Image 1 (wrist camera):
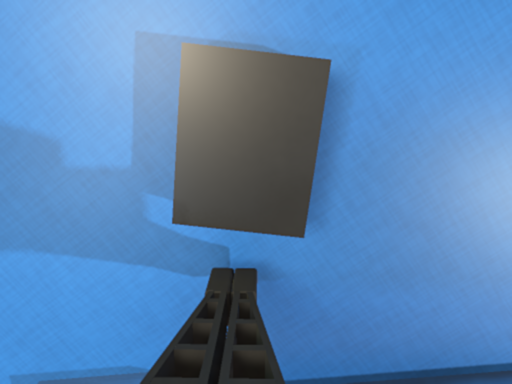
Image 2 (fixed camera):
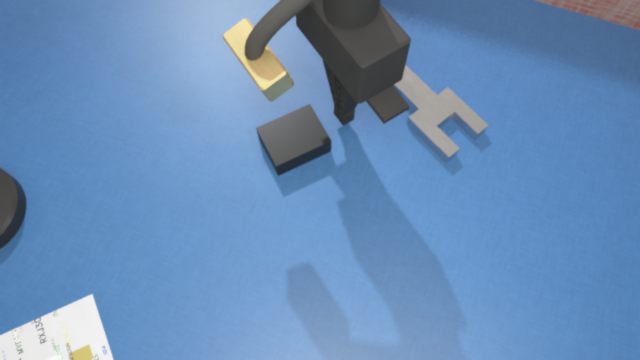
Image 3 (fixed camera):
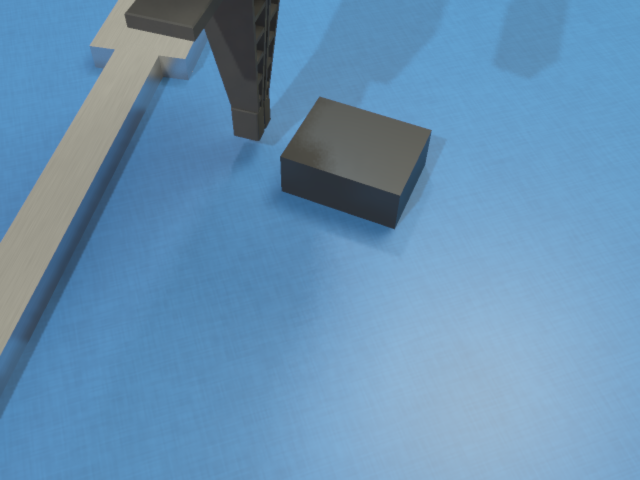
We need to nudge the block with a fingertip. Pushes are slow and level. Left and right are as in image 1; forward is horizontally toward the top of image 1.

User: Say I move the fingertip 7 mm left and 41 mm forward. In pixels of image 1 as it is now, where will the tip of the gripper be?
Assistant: [213, 179]

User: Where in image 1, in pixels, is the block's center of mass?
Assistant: [248, 142]

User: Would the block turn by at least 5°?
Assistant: Yes

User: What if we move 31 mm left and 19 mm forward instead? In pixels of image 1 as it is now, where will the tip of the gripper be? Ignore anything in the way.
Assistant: [149, 237]

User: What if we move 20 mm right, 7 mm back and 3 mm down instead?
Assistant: [285, 294]

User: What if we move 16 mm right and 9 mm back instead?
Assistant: [275, 303]

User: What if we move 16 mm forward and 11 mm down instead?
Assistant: [235, 234]
